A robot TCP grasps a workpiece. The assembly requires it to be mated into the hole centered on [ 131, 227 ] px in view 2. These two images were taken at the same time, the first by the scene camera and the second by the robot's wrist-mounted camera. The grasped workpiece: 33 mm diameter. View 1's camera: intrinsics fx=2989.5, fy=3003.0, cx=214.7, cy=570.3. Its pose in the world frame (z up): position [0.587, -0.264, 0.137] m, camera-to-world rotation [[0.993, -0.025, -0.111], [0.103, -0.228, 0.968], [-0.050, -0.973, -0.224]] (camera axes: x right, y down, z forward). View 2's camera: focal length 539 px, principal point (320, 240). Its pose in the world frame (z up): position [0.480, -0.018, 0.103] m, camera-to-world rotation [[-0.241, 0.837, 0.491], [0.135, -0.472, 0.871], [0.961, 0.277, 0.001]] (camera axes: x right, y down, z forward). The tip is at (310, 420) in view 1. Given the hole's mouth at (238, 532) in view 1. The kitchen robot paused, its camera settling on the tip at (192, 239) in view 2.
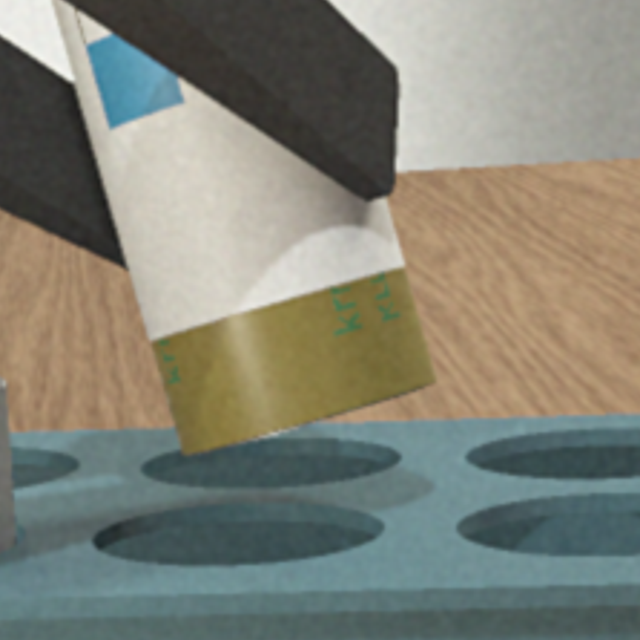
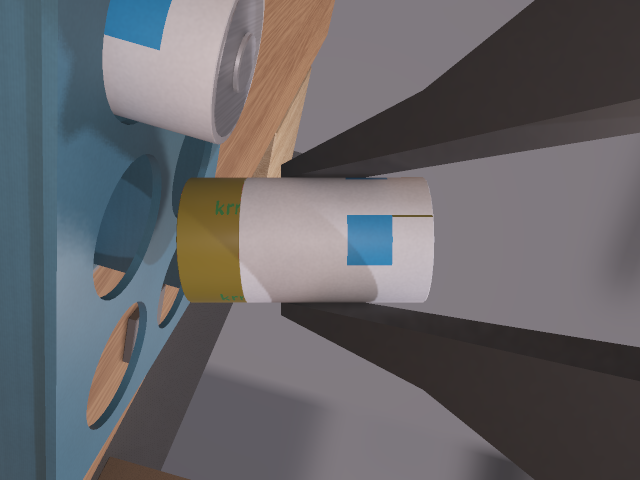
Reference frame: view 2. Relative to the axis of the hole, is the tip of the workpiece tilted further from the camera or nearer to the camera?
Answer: further
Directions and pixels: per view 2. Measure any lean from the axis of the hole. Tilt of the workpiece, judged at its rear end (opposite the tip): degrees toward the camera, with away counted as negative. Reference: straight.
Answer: 2°
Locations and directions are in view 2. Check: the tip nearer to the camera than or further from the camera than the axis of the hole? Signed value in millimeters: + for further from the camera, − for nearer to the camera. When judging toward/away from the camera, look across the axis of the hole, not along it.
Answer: 16.7
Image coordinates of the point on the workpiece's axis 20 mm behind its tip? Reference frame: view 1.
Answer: (265, 264)
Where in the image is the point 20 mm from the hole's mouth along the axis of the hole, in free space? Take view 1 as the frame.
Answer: (230, 368)
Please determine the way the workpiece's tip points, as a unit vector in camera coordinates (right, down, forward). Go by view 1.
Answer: [0.28, 0.96, 0.07]
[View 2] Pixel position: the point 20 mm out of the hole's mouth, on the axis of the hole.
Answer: (213, 251)
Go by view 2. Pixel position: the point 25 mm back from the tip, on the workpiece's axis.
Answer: (286, 239)
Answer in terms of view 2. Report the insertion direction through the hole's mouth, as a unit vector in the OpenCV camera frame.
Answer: [-0.96, -0.28, 0.00]
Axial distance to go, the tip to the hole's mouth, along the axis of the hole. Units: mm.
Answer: 10.8 mm
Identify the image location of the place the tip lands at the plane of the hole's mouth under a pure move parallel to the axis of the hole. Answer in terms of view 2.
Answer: (153, 228)
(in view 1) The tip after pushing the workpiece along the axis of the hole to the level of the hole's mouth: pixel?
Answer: (314, 505)
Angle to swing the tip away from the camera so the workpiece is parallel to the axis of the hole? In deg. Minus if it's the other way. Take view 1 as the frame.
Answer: 9
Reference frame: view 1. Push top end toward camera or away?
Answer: toward
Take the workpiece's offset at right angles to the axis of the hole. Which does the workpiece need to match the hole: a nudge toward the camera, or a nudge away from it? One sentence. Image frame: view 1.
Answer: It needs a nudge toward the camera.
